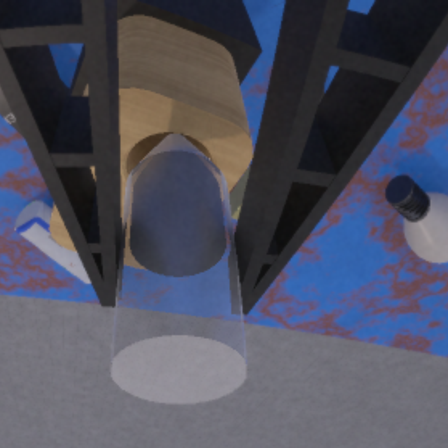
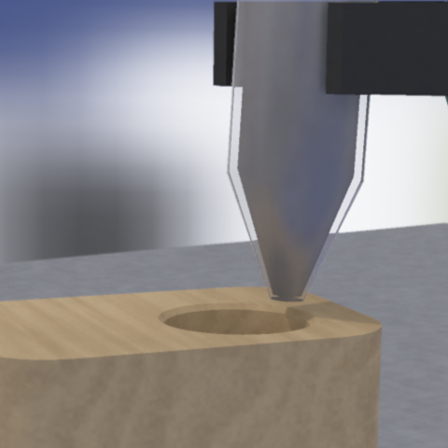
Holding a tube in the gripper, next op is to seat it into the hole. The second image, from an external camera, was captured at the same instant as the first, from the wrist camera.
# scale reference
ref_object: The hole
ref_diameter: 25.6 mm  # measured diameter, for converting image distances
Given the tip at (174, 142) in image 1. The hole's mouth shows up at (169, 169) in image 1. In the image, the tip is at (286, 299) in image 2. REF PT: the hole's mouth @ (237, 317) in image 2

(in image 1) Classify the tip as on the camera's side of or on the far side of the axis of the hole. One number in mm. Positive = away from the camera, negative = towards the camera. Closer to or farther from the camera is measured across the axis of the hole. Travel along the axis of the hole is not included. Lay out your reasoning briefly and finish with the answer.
Image 1: tip at (174, 142), hole at (169, 169)
Image 2: tip at (286, 299), hole at (237, 317)
Let g be the gap along the axis, d the offset away from image 1's camera, and s the offset to the right in image 1
s ≈ 1.6 mm
In image 1 it looks -7.5 mm out along the axis: 0.64 g + 0.77 d - 0.01 s = -7.5
In image 2 it looks 3.5 mm out along the axis: 0.98 g - 0.15 d - 0.14 s = 3.5
Solving: g = 2.1 mm, d = -11.4 mm
Answer: -11.4
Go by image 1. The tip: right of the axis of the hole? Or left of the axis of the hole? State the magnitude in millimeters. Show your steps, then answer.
Tip at (174, 142), hole at (169, 169)
Gap along the axis ≈ 2.1 mm
Pushed straight in, it lands at (174, 138)
Its miss has a component of 5.6 px right
Scale that way ≈ 3.54 px/mm
Offset = 5.6 / 3.54 = 1.6 mm
Answer: Right, 1.6 mm
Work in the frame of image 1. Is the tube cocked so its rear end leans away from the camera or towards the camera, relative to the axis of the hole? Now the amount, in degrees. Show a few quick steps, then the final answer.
If it were straight, the tube would be seen about 37° from end-on
It's seen about 33° from end-on
Its rear end leans 37 - 33 = 4° towards the camera, so its tip points away from the camera
Answer: Towards, 4 degrees
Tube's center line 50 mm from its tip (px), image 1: (178, 279)
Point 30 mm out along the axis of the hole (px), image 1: (169, 244)
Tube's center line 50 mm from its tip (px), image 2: (306, 17)
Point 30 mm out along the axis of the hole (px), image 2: (240, 146)
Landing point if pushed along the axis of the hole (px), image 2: (286, 310)
